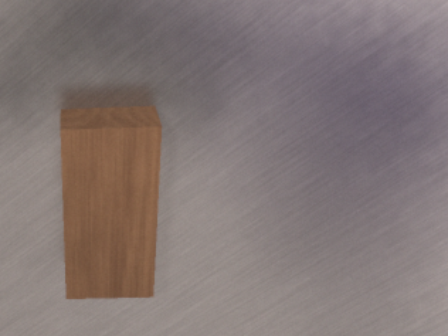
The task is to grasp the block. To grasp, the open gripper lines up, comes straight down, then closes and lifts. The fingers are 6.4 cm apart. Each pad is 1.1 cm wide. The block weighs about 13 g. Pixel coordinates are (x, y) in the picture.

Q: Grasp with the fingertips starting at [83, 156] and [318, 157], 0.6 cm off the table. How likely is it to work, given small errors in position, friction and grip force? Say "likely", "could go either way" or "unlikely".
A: unlikely
